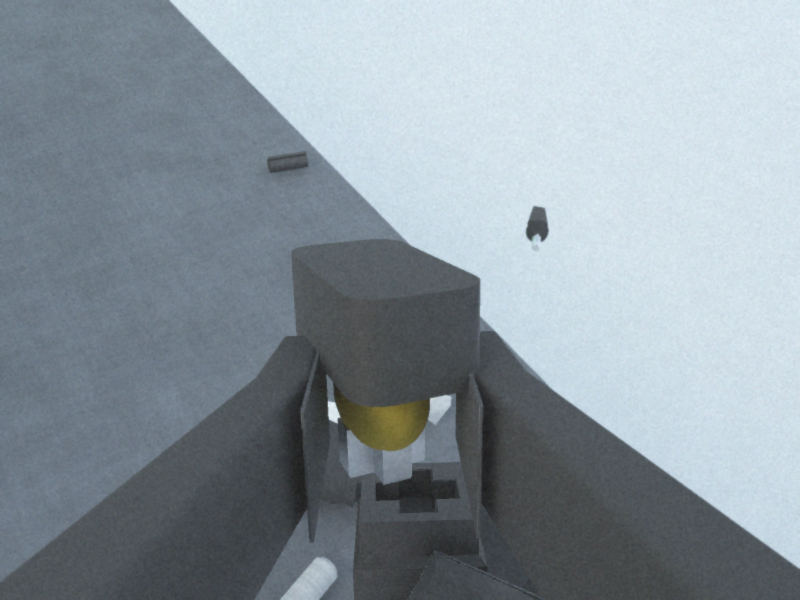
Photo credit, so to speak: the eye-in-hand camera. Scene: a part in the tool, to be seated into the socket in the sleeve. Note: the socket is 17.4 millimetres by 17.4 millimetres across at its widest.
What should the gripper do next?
Tilt the part's back end 3° away from the viewer, pivoting on its tip. Twist it 22° clockwise, as seen from its back end. Move the part 6.8 mm to the right and 10.5 mm away from the viewer. Then slide it straight in.
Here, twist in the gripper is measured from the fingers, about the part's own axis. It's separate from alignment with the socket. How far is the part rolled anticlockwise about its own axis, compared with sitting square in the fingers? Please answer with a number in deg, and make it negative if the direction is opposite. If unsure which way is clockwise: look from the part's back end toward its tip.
22
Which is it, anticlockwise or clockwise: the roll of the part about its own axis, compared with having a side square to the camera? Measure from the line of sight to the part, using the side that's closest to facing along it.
anticlockwise
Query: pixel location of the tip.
(382, 462)
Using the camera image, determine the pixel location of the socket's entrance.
(416, 489)
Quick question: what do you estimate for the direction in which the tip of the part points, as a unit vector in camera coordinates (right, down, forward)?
[0.02, 0.96, 0.29]
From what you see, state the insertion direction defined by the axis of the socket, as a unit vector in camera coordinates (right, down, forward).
[0.02, 0.97, 0.24]
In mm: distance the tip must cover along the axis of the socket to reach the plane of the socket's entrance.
12.1 mm
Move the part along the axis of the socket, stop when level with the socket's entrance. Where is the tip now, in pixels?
(384, 517)
